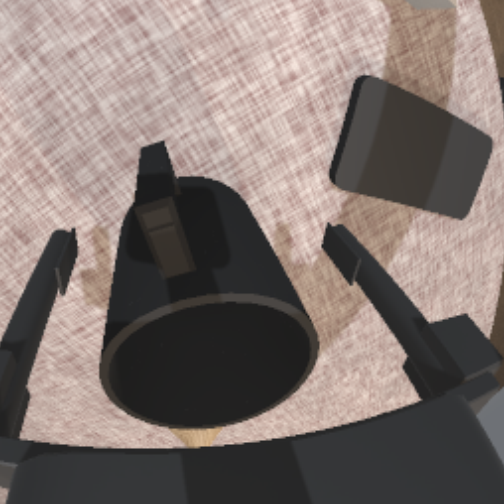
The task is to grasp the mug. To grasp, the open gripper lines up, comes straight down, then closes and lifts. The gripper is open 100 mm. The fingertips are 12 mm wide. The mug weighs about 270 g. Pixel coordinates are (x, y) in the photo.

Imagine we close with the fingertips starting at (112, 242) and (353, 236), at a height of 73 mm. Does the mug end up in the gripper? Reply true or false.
true
